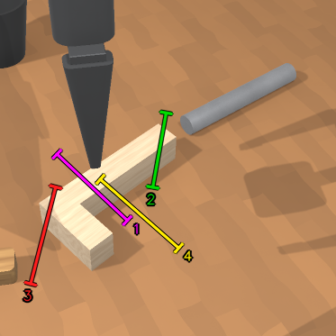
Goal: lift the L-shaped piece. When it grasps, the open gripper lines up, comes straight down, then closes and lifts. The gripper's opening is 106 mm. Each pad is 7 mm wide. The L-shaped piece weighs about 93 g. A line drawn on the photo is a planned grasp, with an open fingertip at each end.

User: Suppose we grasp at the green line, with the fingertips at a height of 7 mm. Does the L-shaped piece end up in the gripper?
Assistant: No.
